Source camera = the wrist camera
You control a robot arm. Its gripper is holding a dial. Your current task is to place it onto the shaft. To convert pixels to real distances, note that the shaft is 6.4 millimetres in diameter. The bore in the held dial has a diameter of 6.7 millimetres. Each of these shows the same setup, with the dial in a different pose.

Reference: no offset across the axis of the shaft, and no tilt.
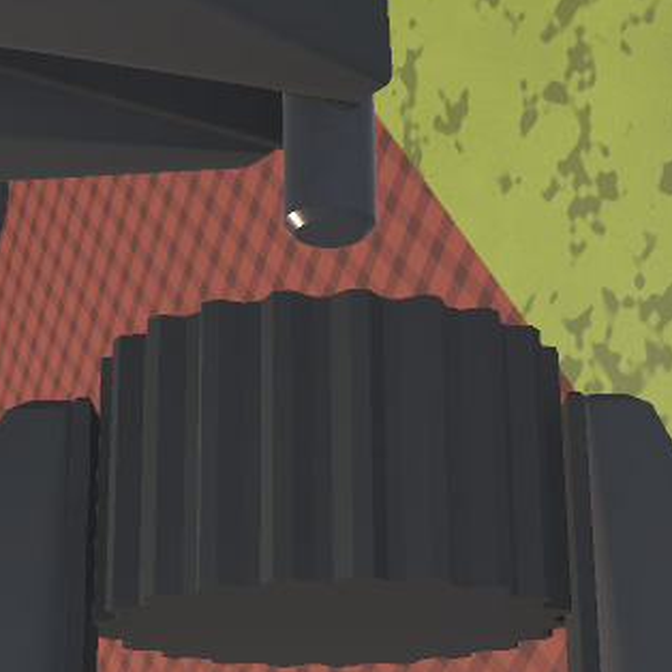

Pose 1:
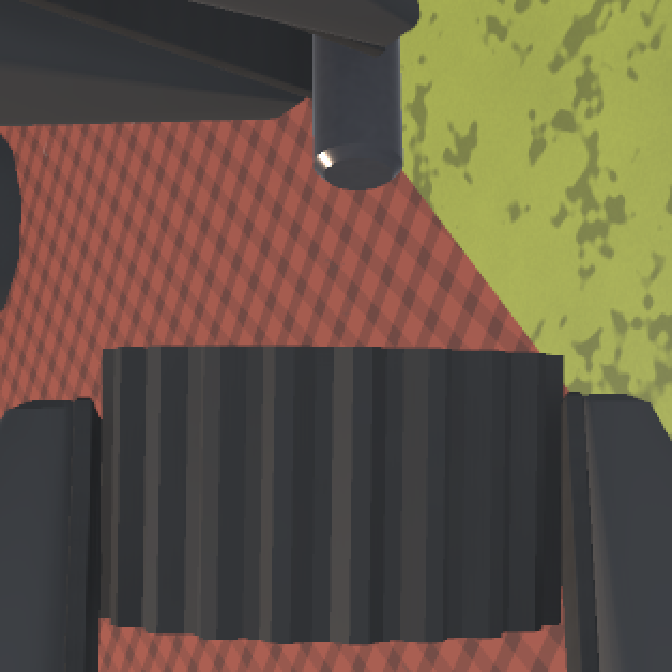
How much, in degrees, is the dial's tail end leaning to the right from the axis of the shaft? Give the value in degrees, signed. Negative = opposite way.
-2
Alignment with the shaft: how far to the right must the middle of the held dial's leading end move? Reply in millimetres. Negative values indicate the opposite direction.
1.8
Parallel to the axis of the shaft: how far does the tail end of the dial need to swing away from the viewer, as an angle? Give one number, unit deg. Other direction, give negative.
-20
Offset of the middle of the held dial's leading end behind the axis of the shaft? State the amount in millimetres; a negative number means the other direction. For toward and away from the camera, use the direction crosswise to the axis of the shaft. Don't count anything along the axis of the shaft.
-2.9
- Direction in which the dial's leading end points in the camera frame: [0.01, -1.00, 0.01]
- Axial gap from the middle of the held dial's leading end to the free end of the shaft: 14.9 mm

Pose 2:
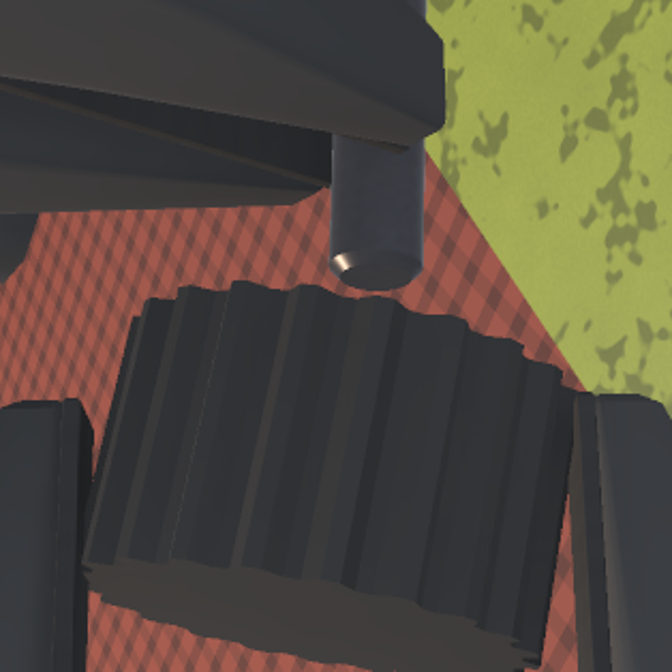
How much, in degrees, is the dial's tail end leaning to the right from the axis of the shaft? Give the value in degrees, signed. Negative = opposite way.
-9
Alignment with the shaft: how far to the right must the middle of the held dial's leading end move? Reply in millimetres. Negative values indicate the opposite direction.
1.2
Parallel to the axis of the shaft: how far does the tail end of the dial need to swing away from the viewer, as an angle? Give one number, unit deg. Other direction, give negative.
-1
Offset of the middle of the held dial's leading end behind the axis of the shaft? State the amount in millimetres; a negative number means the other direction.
1.1
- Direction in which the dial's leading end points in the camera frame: [0.18, -0.94, 0.31]
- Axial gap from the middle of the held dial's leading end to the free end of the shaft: 6.4 mm

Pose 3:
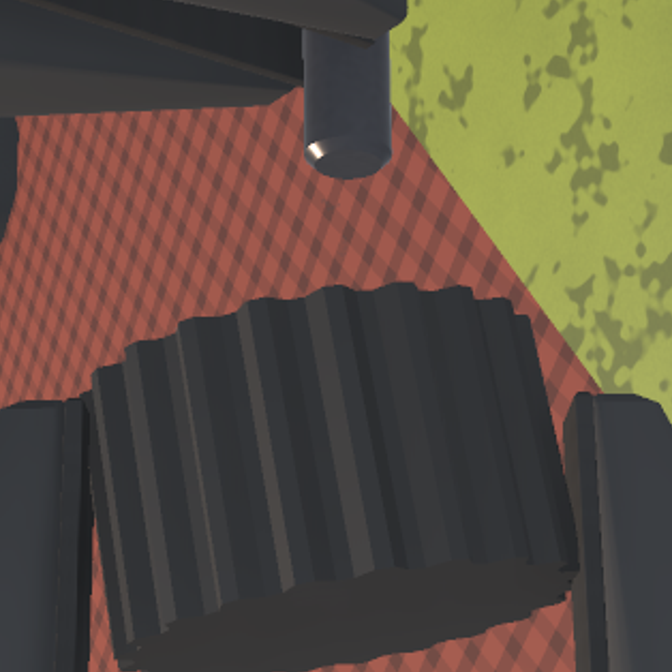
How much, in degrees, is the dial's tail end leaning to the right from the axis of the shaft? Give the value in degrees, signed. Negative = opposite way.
9
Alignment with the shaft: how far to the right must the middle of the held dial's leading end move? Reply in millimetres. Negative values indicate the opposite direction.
2.9
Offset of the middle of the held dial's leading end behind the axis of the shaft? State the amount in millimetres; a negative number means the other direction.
-4.5
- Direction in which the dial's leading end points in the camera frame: [-0.18, -0.93, 0.30]
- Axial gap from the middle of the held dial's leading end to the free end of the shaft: 17.5 mm

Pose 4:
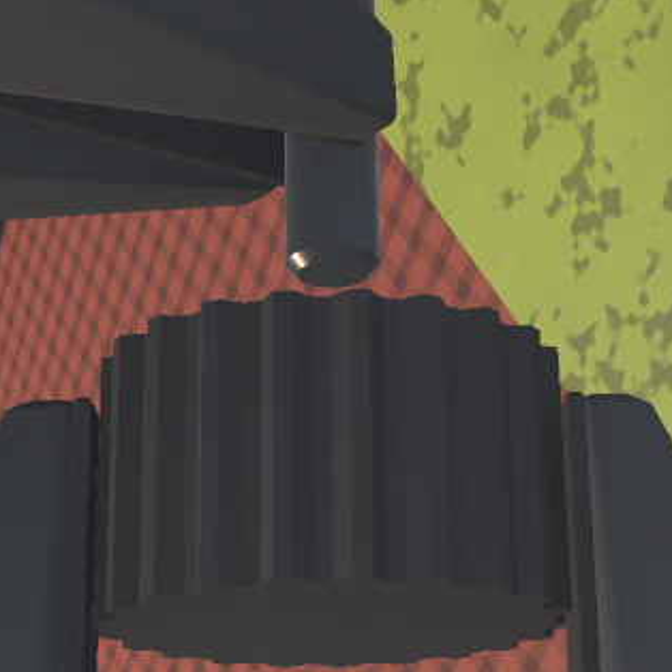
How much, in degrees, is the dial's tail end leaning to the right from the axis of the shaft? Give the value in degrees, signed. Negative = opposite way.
0
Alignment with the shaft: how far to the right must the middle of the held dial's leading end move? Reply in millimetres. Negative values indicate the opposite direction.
0.2
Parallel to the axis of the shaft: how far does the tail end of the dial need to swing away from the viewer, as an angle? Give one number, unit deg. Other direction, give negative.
0
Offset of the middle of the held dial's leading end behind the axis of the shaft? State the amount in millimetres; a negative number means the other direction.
1.4
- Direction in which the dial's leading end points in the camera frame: [-0.03, -0.95, 0.31]
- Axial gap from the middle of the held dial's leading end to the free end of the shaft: 6.5 mm

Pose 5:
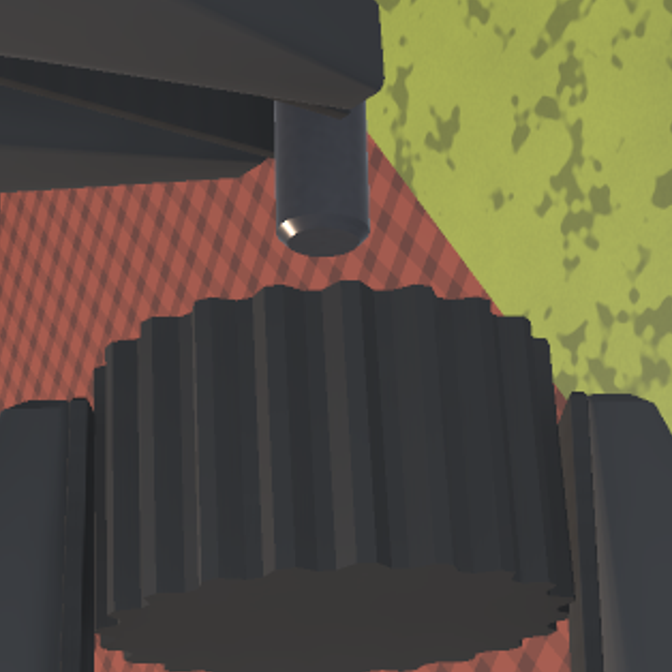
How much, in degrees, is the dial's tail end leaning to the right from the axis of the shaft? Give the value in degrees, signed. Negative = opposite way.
2
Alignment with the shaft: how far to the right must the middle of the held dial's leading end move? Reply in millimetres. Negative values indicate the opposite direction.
0.2
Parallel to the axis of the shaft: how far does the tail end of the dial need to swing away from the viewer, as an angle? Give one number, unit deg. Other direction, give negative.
2
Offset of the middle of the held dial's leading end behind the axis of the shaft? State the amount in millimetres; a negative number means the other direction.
1.3
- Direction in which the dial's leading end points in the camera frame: [-0.07, -0.93, 0.36]
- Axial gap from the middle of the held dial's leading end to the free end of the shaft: 9.1 mm

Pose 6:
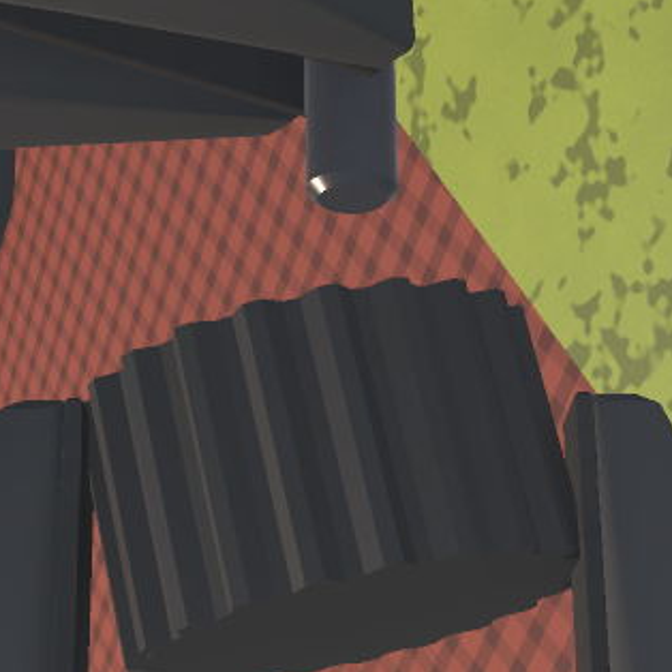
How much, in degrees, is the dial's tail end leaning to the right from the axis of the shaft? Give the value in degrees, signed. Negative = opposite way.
12
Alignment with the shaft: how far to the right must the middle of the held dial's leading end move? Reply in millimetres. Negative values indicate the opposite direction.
3.4
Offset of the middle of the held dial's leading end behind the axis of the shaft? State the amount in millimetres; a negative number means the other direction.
-0.1
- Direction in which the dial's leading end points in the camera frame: [-0.23, -0.93, 0.30]
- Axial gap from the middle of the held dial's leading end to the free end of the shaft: 12.8 mm

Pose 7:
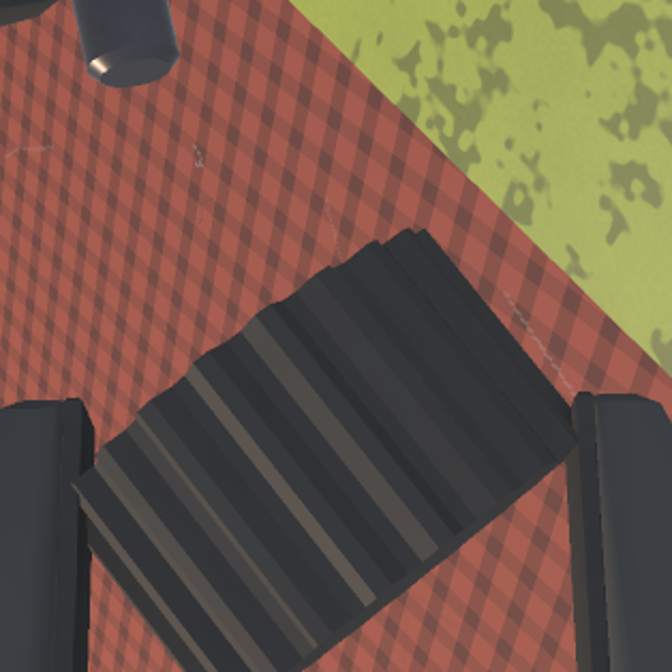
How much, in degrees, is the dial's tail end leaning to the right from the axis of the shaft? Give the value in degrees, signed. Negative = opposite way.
25
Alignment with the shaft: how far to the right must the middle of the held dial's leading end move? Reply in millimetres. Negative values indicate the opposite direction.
-3.1
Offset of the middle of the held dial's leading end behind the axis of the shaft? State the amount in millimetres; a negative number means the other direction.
0.2
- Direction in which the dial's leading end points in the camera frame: [-0.62, -0.78, 0.11]
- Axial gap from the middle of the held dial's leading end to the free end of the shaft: 22.2 mm
